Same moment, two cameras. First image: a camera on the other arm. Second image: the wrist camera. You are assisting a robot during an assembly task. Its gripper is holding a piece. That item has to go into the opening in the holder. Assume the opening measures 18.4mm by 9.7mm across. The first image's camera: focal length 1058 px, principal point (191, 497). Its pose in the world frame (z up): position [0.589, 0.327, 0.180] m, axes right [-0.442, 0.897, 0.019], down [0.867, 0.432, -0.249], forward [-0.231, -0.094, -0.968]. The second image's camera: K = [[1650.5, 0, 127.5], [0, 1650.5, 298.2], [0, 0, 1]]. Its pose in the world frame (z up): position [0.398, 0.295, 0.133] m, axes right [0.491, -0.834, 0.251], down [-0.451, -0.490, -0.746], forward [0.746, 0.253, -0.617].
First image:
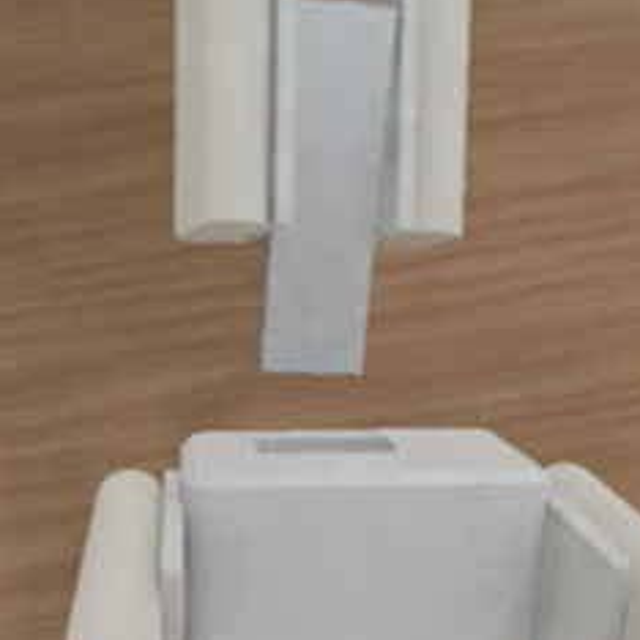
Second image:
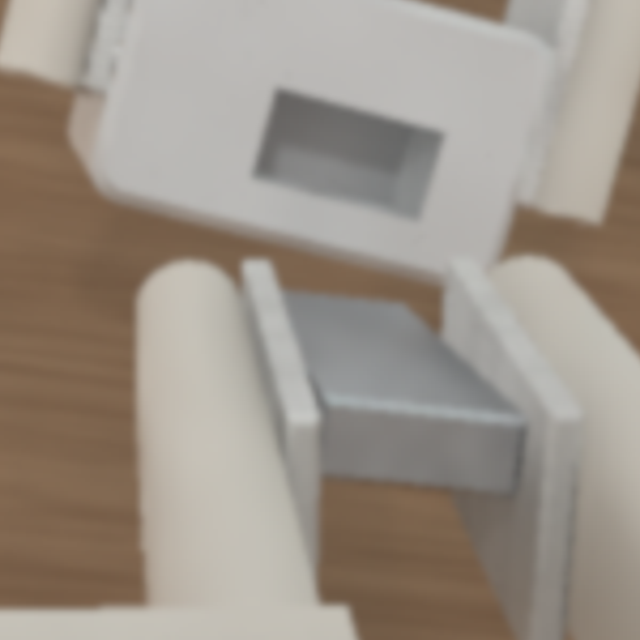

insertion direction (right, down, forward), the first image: [0.01, 0.97, 0.26]
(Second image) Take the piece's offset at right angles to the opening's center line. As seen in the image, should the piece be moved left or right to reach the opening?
Right
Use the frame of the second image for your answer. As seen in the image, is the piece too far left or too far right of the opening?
Too far left
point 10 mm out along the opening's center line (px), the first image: (326, 370)
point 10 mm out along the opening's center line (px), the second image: (370, 165)
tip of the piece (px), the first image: (305, 373)
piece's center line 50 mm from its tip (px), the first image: (336, 5)
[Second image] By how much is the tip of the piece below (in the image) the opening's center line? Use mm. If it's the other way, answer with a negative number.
16
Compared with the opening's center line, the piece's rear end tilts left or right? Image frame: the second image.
left
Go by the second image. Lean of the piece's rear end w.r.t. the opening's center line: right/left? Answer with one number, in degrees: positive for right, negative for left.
-4
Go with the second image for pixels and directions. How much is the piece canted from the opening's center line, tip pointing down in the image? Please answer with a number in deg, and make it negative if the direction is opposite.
1
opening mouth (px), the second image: (348, 155)
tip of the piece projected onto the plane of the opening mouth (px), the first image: (305, 421)
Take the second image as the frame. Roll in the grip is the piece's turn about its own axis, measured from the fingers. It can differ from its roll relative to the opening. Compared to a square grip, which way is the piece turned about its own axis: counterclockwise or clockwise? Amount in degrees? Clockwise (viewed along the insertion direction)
clockwise, 7 degrees
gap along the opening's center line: 7 mm
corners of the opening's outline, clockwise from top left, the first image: (253, 438), (386, 436), (400, 451), (258, 453)
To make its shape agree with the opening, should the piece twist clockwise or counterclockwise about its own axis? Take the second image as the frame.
clockwise
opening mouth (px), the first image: (324, 445)
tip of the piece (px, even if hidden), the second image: (324, 324)
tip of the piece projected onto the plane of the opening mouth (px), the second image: (310, 311)
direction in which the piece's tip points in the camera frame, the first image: [-0.06, 0.96, 0.26]
